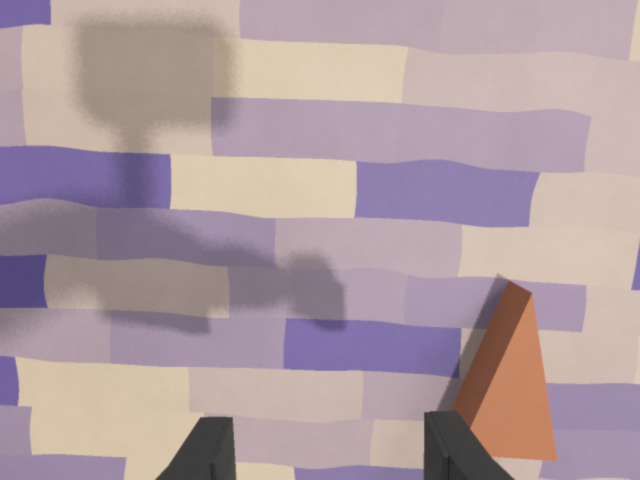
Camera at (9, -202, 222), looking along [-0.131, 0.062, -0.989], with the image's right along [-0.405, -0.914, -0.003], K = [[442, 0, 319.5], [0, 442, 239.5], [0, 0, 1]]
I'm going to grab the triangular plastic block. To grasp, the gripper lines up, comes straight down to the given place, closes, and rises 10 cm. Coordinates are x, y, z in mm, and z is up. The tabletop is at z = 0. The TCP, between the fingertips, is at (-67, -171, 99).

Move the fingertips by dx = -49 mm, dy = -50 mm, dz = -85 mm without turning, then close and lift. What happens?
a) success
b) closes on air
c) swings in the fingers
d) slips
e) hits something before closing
e

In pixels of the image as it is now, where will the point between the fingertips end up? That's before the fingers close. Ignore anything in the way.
(456, 390)
